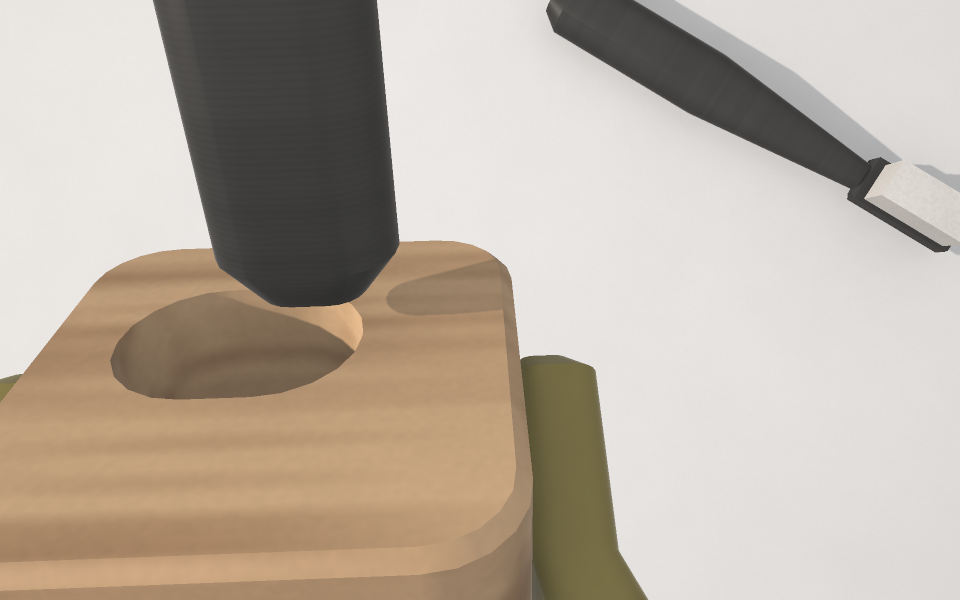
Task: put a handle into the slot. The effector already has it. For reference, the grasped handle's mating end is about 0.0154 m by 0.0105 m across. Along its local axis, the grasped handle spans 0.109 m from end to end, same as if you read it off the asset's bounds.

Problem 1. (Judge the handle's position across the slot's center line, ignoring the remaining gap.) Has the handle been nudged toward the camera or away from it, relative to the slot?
Away from it
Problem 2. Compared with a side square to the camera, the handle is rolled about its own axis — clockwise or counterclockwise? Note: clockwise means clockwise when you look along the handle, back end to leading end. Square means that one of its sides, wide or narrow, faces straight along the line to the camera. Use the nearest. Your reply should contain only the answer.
clockwise
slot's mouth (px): (240, 338)
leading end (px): (315, 287)
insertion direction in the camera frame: [0.02, 0.84, 0.54]
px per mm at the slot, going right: 12.2
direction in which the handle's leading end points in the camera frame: [0.02, 0.84, 0.53]
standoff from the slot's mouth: 3.0 mm
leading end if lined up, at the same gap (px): (233, 309)
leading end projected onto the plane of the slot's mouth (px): (320, 315)
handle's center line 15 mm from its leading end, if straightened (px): (287, 120)
